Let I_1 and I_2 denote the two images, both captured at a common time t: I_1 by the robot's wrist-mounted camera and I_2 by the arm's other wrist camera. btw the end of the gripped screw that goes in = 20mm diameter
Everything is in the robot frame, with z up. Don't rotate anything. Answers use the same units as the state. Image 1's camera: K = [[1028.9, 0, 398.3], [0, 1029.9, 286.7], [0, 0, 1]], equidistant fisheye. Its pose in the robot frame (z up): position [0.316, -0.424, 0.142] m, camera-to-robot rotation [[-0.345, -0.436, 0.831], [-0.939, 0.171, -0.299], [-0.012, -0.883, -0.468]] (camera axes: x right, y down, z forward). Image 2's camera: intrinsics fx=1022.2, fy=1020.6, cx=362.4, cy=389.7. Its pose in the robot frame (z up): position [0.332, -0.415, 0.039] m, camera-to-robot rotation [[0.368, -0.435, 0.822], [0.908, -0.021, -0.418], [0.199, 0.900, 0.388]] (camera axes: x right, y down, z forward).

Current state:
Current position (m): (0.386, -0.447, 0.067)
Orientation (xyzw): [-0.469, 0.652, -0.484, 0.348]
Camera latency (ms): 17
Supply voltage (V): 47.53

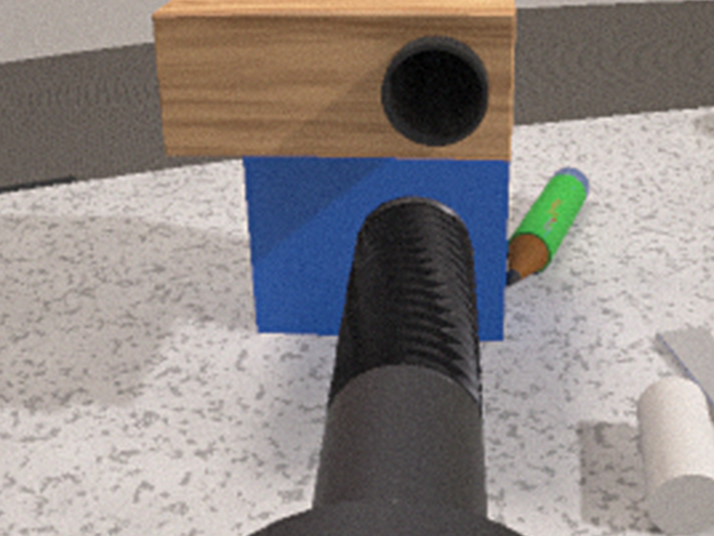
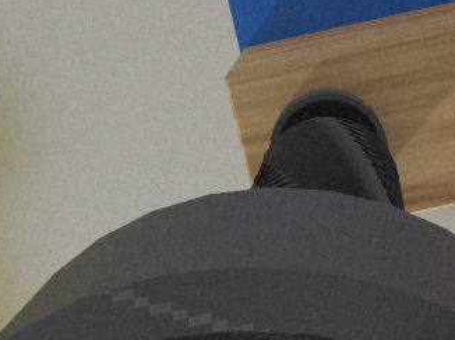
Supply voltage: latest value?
47.53 V
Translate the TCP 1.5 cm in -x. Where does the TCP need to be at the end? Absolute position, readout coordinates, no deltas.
(0.371, -0.447, 0.067)
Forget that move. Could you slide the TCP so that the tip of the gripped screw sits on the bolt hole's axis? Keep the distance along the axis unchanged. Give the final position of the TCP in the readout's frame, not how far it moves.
(0.386, -0.447, 0.074)
